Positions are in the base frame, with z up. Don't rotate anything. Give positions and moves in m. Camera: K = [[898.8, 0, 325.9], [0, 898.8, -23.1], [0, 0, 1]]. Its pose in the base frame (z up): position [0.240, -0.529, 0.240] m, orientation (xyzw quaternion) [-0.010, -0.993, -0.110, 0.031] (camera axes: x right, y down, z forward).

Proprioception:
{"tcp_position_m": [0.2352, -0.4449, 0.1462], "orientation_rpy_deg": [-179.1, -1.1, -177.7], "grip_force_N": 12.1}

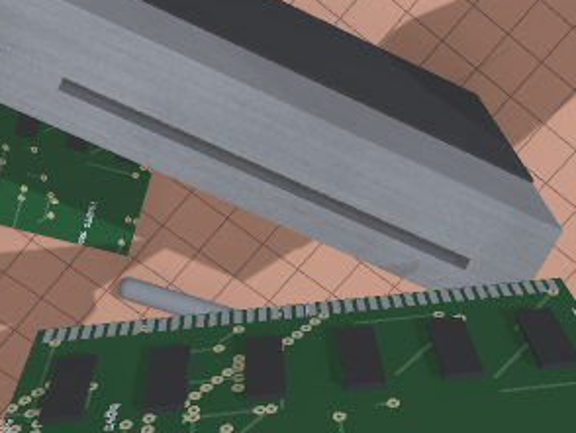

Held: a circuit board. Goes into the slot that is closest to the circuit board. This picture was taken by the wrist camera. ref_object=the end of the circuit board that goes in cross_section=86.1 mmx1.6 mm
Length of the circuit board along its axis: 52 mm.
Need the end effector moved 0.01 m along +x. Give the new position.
[0.2452, -0.4449, 0.1462]
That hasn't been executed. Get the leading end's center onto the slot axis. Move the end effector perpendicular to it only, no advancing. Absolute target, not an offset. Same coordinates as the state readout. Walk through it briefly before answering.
Now at [0.2352, -0.4449, 0.1462]
Move by [0.0051, -0.0100, 0.0000]
x: 0.2352 + 0.0051 = 0.2403
y: -0.4449 - 0.0100 = -0.4549
z: 0.1462 + 0.0000 = 0.1462
Answer: [0.2403, -0.4549, 0.1462]
